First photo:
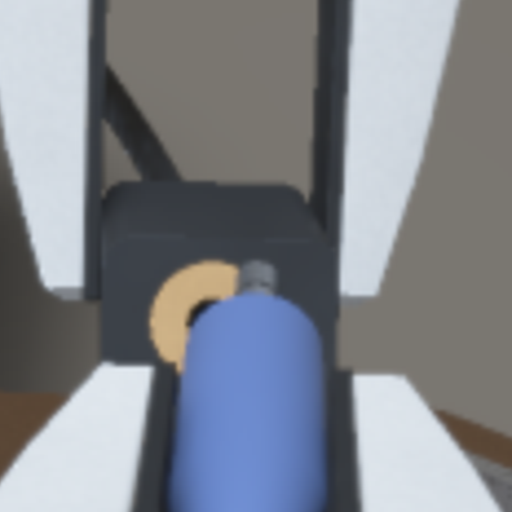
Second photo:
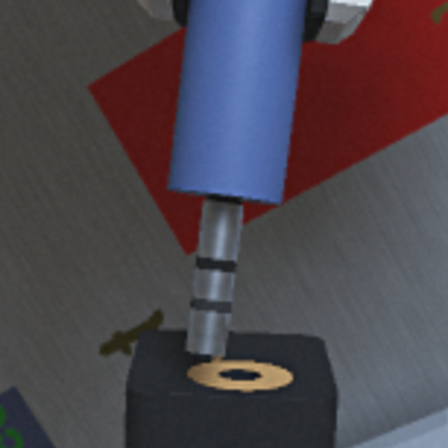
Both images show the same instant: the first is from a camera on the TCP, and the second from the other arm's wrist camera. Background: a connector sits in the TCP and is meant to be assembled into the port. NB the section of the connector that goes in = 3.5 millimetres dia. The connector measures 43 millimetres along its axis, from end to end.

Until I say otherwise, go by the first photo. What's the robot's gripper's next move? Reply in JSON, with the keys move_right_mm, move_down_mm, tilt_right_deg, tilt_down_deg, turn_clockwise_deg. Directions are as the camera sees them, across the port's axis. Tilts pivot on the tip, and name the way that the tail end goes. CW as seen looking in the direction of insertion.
{"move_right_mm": -3.4, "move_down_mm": 3.9, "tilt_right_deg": 5, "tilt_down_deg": -10, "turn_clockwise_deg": 0}
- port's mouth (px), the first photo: (211, 322)
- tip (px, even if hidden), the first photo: (257, 279)
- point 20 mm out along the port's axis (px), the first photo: (228, 392)
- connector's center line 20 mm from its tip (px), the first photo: (252, 394)
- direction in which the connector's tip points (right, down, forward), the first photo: [-0.02, -0.43, 0.90]
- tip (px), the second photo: (204, 358)
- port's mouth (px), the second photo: (240, 375)
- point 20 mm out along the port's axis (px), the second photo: (249, 151)
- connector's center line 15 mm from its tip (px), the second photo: (225, 185)
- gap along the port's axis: 2.5 mm
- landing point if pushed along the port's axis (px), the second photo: (203, 386)
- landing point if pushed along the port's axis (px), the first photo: (254, 272)
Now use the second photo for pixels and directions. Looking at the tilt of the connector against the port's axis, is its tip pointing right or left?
left
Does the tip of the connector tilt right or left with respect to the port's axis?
left
